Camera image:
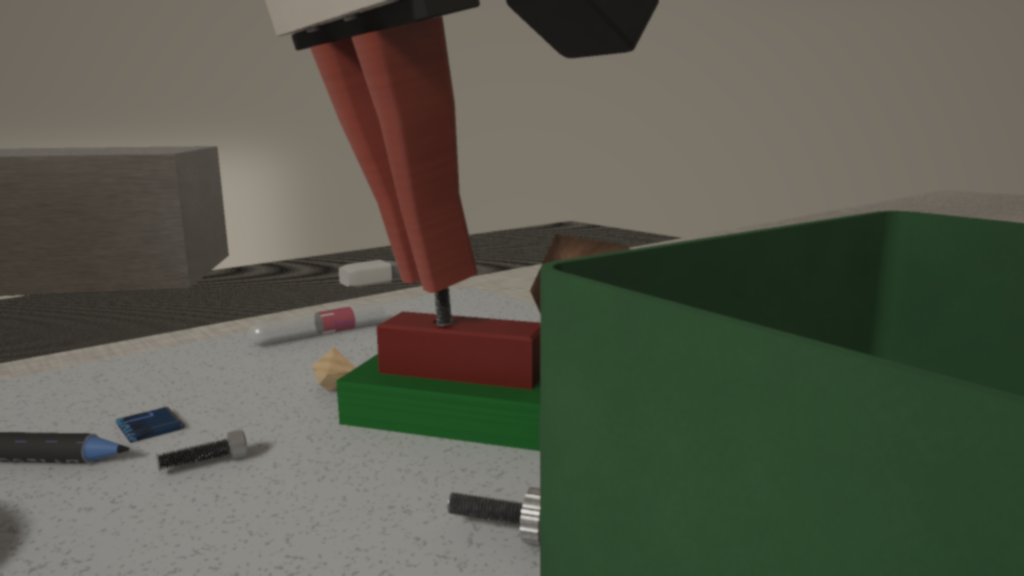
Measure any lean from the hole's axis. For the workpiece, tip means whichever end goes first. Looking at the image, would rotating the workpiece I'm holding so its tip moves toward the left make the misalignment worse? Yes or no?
No
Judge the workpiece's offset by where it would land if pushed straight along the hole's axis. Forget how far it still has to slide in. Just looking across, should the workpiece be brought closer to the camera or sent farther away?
farther away
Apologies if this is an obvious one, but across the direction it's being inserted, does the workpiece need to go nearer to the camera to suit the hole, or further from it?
further
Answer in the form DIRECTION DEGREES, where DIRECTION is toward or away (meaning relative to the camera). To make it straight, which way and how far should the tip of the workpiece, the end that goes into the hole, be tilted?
away 6
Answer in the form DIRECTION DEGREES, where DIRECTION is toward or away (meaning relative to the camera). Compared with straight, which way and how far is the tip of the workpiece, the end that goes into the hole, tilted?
toward 6
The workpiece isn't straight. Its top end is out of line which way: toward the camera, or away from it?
away
